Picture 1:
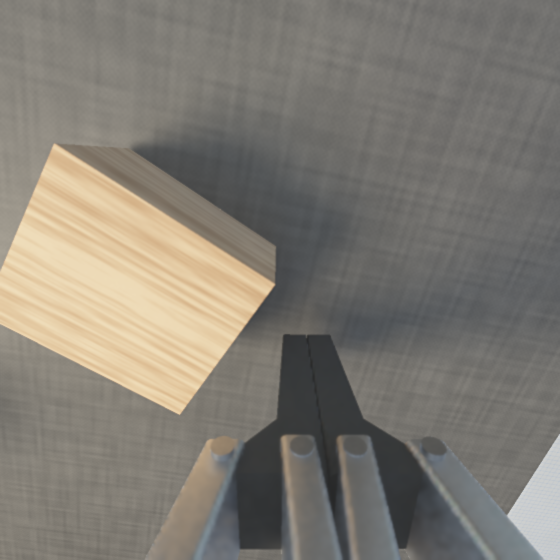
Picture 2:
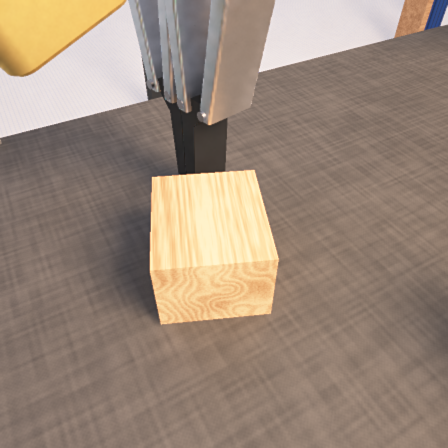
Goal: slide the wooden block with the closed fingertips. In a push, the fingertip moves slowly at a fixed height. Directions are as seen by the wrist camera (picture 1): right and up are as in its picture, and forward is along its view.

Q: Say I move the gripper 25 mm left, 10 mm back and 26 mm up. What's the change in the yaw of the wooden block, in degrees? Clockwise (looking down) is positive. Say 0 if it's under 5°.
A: -18
